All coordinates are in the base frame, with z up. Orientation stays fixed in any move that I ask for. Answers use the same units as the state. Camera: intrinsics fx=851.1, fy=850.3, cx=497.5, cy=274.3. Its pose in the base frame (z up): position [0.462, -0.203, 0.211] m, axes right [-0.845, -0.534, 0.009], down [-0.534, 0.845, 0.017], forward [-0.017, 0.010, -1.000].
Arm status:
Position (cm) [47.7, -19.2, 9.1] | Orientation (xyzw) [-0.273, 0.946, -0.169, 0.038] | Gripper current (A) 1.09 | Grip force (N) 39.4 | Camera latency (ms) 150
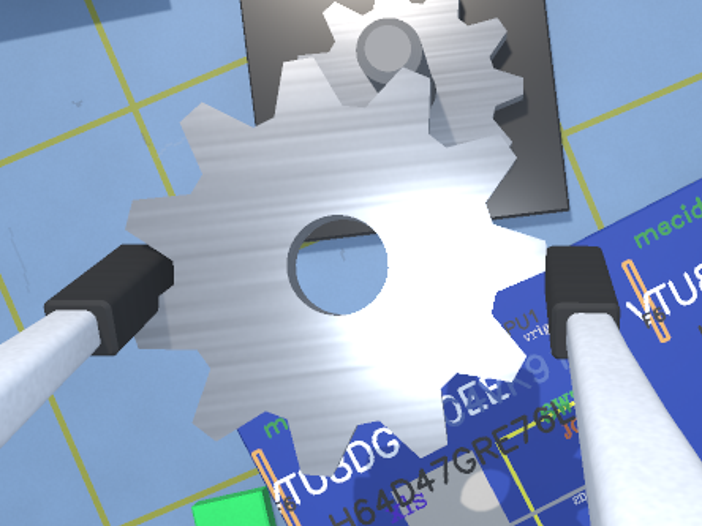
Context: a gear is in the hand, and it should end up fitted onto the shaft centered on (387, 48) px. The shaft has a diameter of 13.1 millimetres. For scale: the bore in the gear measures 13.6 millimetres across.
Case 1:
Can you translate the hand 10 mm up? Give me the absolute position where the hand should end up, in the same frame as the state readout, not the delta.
[47.7, -19.2, 10.1]

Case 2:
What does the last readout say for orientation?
[-0.273, 0.946, -0.169, 0.038]

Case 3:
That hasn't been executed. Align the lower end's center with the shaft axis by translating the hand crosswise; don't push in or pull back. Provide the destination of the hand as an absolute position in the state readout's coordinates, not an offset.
[49.9, -22.8, 9.1]
